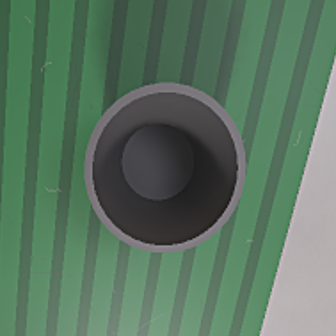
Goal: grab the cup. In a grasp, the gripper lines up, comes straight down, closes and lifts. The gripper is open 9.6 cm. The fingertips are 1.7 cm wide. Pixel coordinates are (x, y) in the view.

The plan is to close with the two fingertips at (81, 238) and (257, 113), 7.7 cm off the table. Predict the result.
It's held firmly, and lifts cleanly.
